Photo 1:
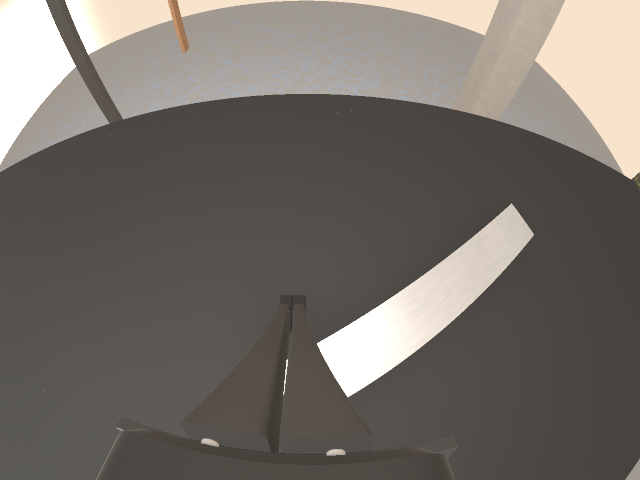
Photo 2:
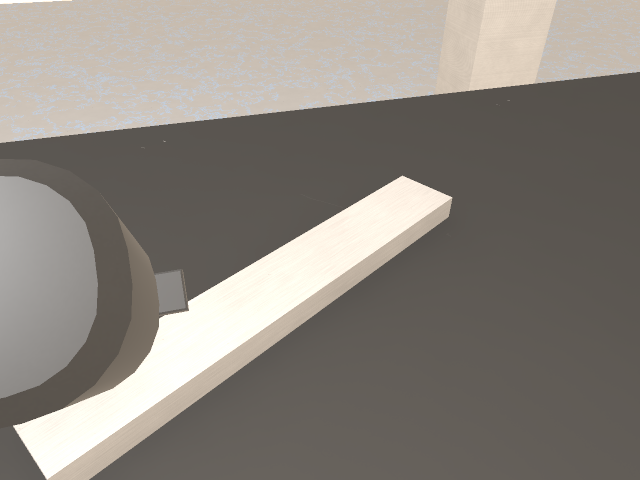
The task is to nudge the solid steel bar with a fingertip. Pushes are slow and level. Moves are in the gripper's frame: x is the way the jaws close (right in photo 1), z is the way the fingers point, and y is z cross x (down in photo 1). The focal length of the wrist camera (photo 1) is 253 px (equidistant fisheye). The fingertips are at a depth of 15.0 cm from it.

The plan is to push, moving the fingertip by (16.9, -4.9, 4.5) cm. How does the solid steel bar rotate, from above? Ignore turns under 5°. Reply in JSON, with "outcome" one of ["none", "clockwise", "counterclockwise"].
{"outcome": "none"}
